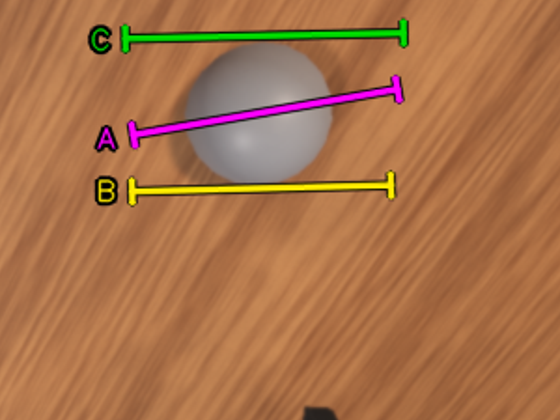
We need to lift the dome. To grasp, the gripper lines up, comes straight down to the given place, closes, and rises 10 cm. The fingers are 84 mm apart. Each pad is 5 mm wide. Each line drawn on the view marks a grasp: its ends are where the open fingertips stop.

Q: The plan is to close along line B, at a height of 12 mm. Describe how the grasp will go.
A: A finger catches its edge, and pushes it aside.
